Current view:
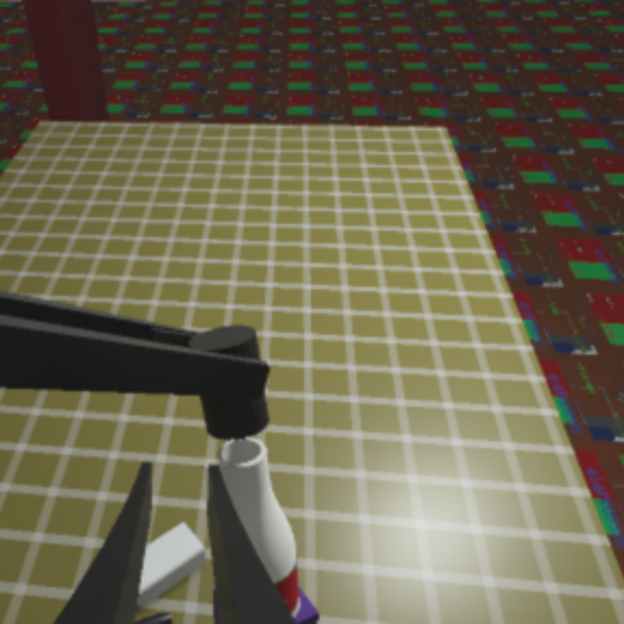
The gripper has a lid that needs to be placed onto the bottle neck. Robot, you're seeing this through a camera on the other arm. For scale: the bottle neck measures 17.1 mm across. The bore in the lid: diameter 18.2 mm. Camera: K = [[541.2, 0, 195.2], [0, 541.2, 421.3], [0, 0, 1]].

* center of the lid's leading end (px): (237, 424)
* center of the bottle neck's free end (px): (241, 451)
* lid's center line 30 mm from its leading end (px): (223, 341)
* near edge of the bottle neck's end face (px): (243, 466)
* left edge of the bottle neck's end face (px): (217, 454)
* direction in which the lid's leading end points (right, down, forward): [0.19, 0.88, 0.44]
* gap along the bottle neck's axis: 11 mm
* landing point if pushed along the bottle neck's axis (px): (241, 451)
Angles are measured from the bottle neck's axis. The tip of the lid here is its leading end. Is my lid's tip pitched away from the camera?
No.
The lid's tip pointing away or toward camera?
toward
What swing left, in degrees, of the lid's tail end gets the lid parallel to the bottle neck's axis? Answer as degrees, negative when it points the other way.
-2
